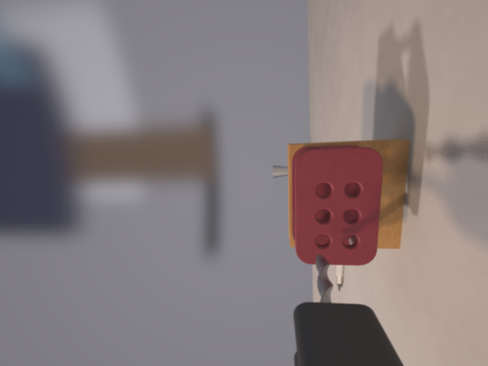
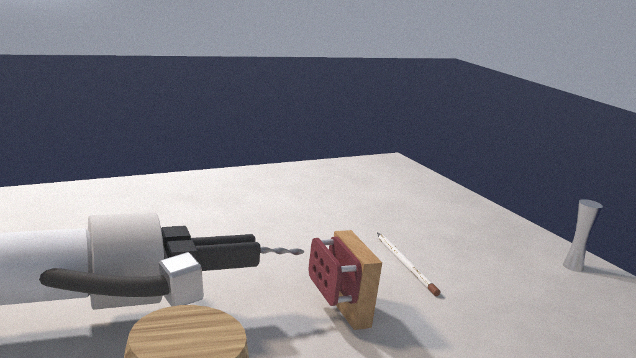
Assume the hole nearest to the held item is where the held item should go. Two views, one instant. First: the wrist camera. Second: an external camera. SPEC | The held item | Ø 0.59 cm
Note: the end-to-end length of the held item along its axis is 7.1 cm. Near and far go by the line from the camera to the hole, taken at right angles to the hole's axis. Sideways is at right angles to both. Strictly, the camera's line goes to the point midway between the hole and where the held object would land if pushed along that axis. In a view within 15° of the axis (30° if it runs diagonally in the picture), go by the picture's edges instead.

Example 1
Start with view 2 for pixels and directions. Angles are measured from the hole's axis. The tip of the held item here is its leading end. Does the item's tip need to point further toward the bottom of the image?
No

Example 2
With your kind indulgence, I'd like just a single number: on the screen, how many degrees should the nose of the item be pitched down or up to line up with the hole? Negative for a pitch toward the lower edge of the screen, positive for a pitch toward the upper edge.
+7°

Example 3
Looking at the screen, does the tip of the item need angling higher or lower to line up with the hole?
Higher

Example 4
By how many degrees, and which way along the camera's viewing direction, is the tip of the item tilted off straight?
4° away from the camera

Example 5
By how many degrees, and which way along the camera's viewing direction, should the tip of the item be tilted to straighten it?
4° toward the camera

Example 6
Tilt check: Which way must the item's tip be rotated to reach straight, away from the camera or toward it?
The tip must be rotated 4° toward the camera.

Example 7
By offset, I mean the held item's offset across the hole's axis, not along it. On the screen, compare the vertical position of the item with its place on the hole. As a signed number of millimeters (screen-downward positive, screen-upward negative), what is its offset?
-4.0 mm

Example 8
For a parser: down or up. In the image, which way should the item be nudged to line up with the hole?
down

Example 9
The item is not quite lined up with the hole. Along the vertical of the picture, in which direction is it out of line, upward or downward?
Upward

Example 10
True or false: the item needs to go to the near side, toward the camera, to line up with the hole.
True

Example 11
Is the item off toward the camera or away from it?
away
